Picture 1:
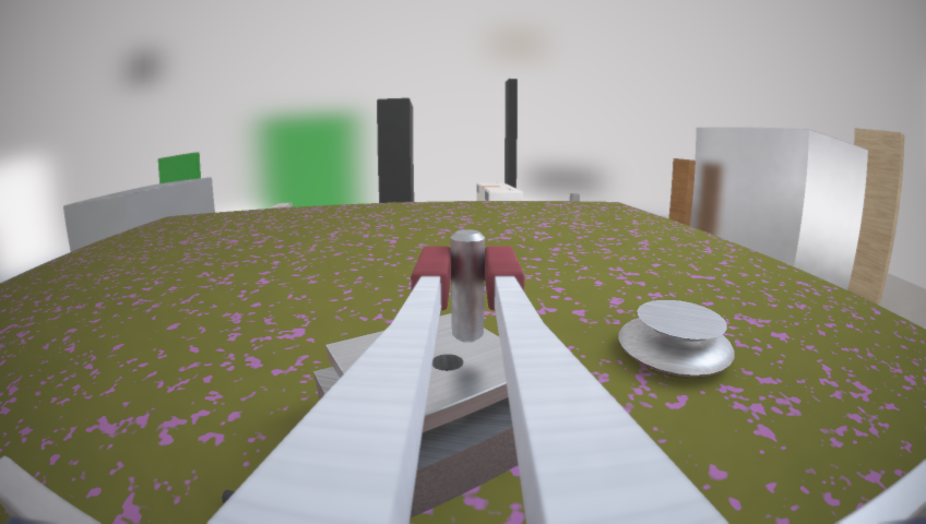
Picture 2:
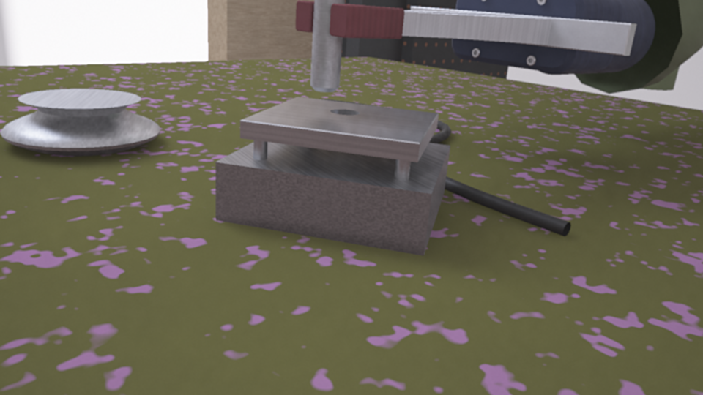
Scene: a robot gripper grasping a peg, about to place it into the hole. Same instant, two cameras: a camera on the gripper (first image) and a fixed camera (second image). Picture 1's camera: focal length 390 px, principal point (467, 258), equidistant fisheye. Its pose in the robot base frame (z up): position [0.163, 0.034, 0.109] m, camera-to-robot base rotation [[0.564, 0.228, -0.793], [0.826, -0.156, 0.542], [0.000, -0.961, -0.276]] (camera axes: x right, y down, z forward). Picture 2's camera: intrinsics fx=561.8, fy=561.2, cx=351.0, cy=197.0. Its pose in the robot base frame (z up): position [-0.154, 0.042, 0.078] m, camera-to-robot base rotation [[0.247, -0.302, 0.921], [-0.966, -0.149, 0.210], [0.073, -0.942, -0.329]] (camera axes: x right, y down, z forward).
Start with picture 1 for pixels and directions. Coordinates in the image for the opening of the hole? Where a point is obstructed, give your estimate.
(447, 362)

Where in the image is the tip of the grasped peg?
(467, 337)

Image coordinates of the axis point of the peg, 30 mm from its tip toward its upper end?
(467, 257)

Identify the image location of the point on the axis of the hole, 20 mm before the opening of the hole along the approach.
(446, 311)

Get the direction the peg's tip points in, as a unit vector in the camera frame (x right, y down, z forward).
[0.00, 0.96, 0.28]

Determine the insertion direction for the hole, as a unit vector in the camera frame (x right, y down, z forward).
[0.00, 0.96, 0.28]

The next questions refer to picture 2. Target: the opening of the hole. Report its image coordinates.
(344, 112)

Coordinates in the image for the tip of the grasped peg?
(324, 90)

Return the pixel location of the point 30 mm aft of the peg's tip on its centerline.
(329, 10)

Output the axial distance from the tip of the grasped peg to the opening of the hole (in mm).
8 mm

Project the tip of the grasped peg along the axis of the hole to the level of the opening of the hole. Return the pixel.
(323, 109)

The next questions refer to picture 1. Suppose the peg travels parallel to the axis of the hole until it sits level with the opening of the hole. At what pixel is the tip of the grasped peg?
(467, 355)

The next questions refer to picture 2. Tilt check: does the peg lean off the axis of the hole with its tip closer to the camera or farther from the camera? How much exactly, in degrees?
0°

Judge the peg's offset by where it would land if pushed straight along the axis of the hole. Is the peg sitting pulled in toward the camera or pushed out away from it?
Pushed out away from the camera, 2 mm.

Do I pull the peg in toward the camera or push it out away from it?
Pull it in toward the camera, 2 mm.

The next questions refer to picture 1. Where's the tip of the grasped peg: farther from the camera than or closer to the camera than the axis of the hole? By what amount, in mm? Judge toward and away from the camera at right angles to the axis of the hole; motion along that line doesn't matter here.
farther, 5 mm

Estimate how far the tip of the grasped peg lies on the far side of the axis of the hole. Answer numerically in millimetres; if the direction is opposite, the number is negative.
5
